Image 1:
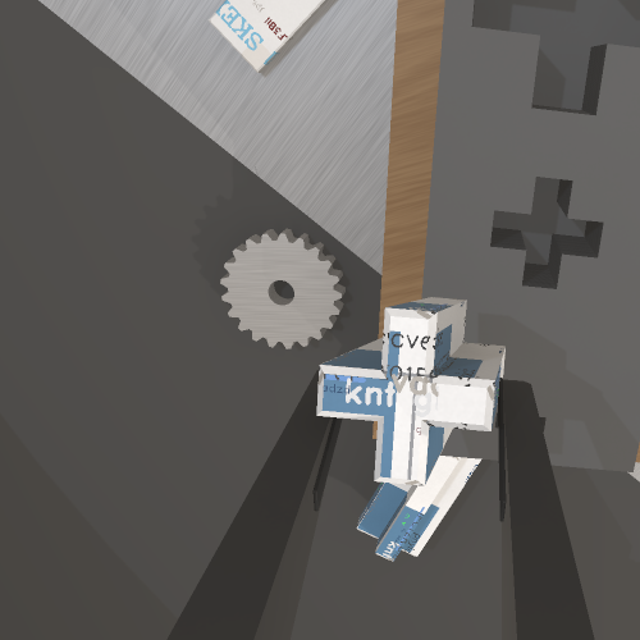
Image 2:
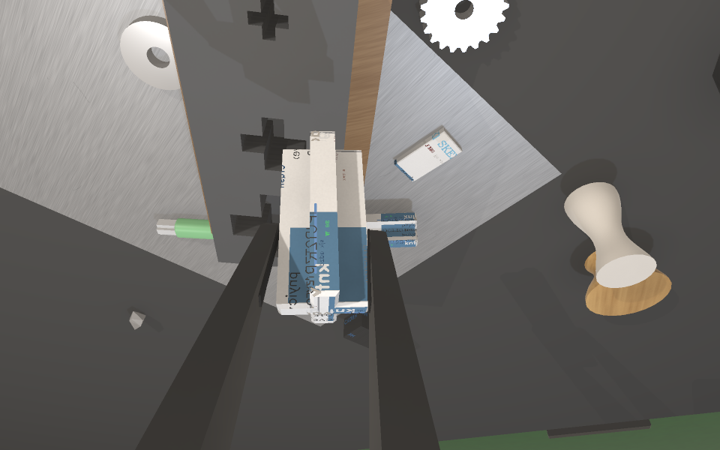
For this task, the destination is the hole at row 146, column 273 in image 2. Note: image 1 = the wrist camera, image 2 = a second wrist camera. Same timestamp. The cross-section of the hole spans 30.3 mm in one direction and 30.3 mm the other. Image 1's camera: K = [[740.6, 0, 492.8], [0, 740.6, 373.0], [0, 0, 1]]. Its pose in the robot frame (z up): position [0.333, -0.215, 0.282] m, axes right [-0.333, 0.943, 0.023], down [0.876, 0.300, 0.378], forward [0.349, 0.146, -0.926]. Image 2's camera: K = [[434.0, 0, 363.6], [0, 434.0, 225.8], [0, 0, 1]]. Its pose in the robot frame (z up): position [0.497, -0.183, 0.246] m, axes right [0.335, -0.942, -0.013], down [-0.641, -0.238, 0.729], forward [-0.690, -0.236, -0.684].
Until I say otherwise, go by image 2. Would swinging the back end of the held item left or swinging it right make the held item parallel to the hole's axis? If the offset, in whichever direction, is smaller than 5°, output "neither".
left
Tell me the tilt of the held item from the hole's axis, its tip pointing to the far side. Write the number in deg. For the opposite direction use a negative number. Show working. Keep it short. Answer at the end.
If it were straight, the held item would be seen about 38° from end-on
It's seen about 52° from end-on
Its back end leans 52 - 38 = 14° to the far side, so its tip points to the near side
Final answer: -14
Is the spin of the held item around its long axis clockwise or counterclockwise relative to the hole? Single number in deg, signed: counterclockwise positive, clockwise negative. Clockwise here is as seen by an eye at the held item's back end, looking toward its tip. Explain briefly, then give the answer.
Across its tip, its midline runs from x=286, y=154 to x=357, y=155
Matched to the hole, that would run from x=286, y=153 to x=357, y=155
So it's rolled about 2° counterclockwise
Final answer: +2
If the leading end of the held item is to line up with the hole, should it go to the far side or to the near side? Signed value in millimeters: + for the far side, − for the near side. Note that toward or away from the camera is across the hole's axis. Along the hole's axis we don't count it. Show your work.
Image 2: tip at x=322, y=154, hole at x=273, y=146
Image 1: tip at x=445, y=357, hole at x=546, y=234
Let g be the gap along the axis, d the offset away from image 2's camera, and s the offset to the right in image 2
s ≈ 20.3 mm
In image 2 it looks -1.9 mm out along the axis: 0.62 g + 0.78 d - 0.06 s = -1.9
In image 1 it looks 16.6 mm out along the axis: 0.22 g - 0.74 d - 0.63 s = 16.6
Solving: g = 35.6 mm, d = -29.1 mm
Final answer: +29.1
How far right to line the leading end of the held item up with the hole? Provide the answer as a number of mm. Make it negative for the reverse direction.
-20.3
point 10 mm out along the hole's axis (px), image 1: x=550, y=242
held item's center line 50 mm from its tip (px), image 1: x=414, y=389
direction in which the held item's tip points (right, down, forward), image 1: [0.05, -0.13, 0.99]
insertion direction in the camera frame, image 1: [-0.02, -0.38, 0.93]
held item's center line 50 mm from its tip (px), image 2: x=323, y=278
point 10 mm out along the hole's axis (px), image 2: x=270, y=159
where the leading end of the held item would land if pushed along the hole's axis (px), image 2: x=328, y=103
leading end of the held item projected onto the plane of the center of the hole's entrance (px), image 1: x=449, y=313
